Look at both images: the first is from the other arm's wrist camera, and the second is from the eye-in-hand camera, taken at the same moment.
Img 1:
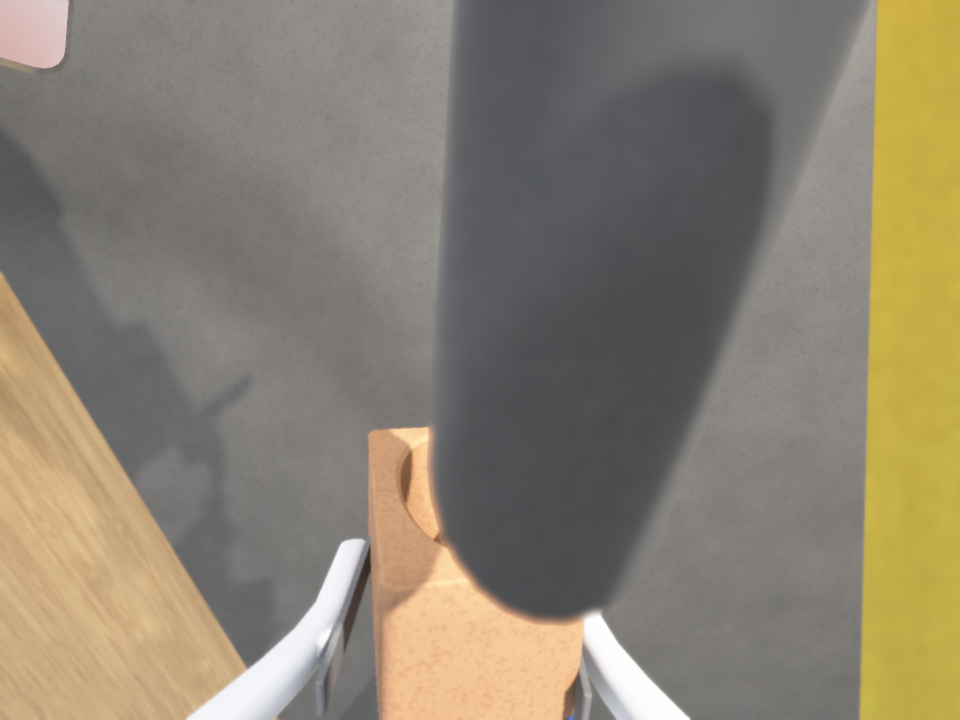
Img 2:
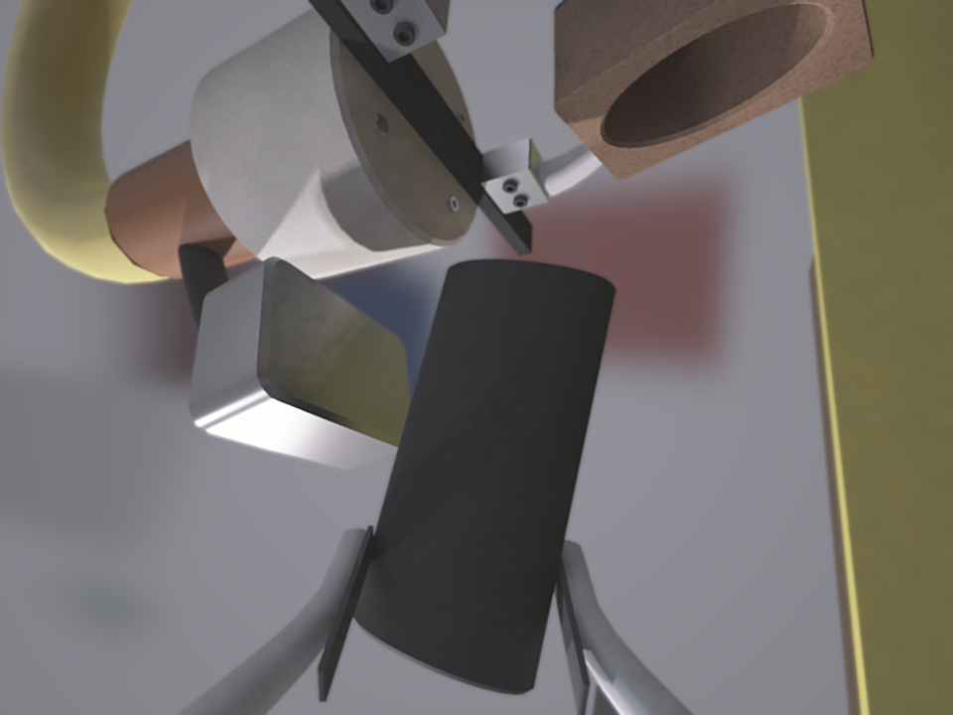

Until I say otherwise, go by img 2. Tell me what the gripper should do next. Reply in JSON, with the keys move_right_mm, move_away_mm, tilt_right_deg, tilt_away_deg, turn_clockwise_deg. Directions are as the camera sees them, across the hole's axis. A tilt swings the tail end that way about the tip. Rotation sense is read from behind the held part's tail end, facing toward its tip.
{"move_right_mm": 38.2, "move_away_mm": -17.3, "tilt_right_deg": 13, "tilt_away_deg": -6, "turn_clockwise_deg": -22}

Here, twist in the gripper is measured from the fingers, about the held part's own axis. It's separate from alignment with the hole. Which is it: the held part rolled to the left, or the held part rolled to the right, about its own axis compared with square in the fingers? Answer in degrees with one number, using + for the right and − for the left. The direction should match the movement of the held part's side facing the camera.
-23
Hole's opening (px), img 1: (457, 481)
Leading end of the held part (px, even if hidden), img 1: (546, 418)
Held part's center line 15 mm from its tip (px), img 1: (579, 256)
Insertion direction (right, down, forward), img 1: [-0.05, 0.96, 0.26]
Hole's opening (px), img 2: (702, 87)
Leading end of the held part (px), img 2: (527, 275)
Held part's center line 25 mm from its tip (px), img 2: (502, 379)
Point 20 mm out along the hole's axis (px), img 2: (713, 167)
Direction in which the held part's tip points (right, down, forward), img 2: [0.24, -0.95, 0.18]
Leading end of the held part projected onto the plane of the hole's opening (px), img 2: (529, 174)
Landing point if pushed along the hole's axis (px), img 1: (522, 677)

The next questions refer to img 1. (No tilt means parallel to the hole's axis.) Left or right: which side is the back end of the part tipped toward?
Right
